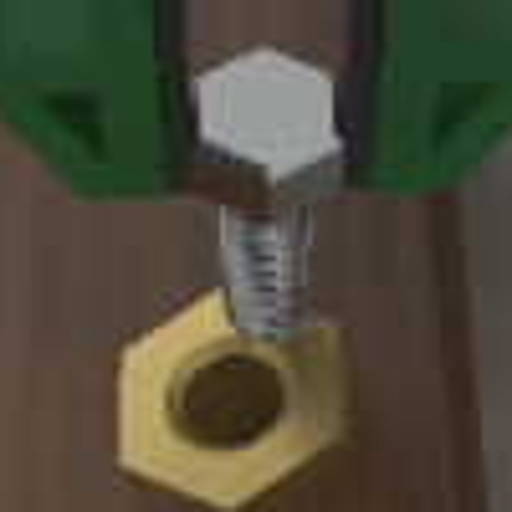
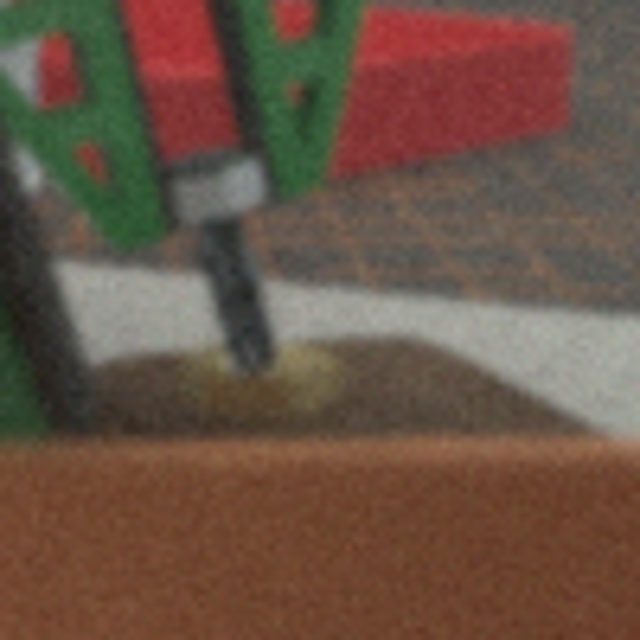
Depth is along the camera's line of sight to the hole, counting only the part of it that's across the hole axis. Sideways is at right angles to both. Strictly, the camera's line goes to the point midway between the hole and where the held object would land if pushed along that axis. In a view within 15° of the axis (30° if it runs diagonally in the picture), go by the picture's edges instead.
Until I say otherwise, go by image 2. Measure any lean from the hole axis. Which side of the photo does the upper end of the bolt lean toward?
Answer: The left.
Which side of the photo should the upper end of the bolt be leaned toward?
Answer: The right.
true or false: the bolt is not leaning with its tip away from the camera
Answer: false
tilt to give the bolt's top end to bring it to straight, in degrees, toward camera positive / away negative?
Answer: -4.9°
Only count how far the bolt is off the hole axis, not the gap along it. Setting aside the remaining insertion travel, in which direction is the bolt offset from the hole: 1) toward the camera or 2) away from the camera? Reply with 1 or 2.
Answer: 1
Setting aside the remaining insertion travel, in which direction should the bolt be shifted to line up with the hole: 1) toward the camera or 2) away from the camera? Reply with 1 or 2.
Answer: 2
